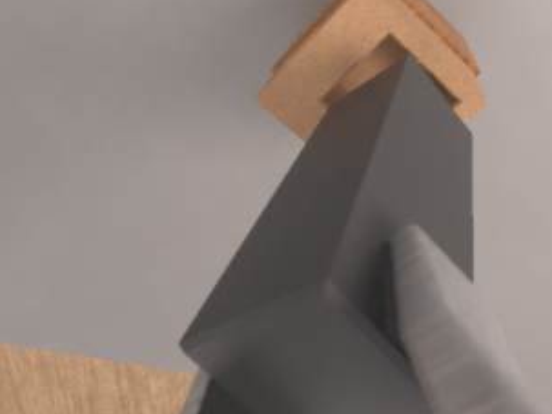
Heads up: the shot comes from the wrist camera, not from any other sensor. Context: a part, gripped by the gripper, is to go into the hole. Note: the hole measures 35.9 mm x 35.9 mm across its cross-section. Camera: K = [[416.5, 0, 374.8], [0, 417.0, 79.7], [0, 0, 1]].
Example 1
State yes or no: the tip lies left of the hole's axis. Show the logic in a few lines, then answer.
Tip at (399, 117), hole at (389, 101)
Gap along the axis ≈ 13.8 mm
Pushed straight in, it lands at (400, 100)
Its miss has a component of 10.7 px right
Scale that way ≈ 2.74 px/mm
Offset = 10.7 / 2.74 = 3.9 mm
Answer: No

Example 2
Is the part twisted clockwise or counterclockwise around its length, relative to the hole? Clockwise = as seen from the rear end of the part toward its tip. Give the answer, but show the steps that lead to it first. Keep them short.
Across its tip, its midline runs from (370, 81) to (427, 151)
Matched to the hole, that would run from (366, 85) to (432, 149)
So it's rolled about 7° clockwise
Answer: Clockwise

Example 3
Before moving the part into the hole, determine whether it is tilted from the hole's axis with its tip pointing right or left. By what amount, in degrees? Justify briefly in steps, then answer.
Tip at (399, 117)
50 mm back along its center line: (367, 225)
If it were straight, that would be at (399, 220)
The difference has a component of 32.2 px left
At about 4.43 px/mm, that's 32.2 / 4.43 = 7.3 mm
Its rear end leans asin(7.3 / 50) = 8° that way, so its tip points right
Answer: Right, 8 deg

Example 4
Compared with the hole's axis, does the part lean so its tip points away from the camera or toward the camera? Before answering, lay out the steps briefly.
Tip at (399, 117)
50 mm back along its center line: (367, 225)
If it were straight, that would be at (399, 220)
The difference has a component of 8.3 px away from the camera
At about 3.52 px/mm, that's 8.3 / 3.52 = 2.4 mm
Its rear end leans asin(2.4 / 50) = 3° that way, so its tip points toward the camera
Answer: Toward

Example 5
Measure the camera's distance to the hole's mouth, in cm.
15.3 cm

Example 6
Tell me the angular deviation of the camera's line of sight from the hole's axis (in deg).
25 deg

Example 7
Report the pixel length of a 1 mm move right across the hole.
2.7

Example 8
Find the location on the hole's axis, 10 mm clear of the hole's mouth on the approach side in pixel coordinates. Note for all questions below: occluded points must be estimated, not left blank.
(388, 113)

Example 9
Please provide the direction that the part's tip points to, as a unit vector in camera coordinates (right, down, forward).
[0.20, -0.41, 0.89]

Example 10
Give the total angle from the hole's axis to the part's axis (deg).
9 deg
